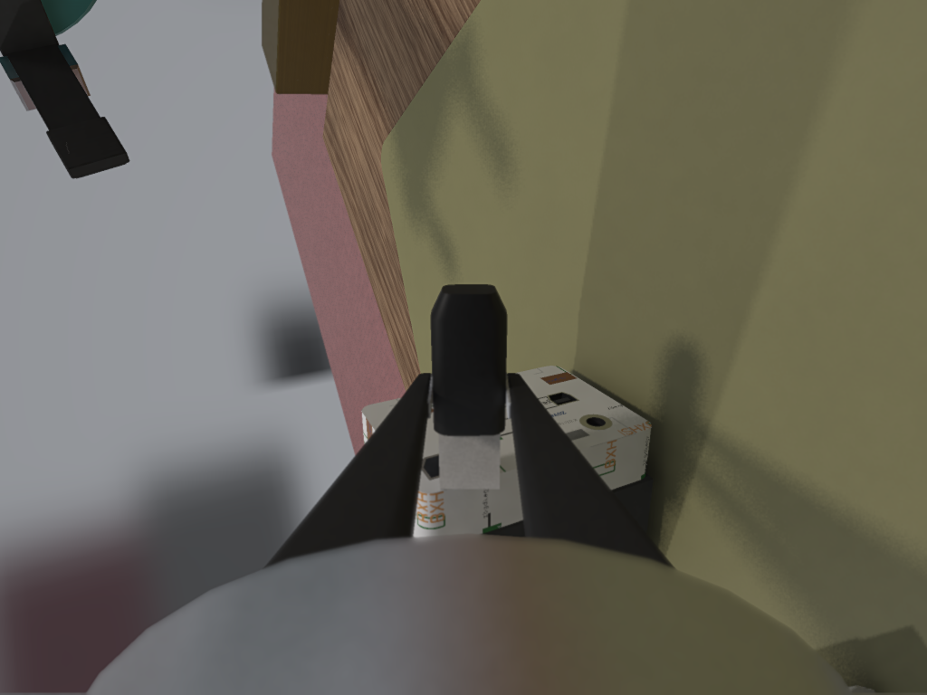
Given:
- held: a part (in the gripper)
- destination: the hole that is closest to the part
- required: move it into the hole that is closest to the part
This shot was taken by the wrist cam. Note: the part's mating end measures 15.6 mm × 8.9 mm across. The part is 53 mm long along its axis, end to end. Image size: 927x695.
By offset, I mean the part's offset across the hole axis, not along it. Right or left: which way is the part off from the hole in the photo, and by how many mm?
Right, 5.2 mm

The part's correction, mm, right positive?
-5.2 mm

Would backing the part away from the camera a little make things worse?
No

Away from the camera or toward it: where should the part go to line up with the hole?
Away from it

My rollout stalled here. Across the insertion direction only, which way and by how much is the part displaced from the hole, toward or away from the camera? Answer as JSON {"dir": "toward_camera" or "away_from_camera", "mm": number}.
{"dir": "toward_camera", "mm": 9.1}

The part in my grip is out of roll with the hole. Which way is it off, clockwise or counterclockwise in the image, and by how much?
Clockwise, by 27°.
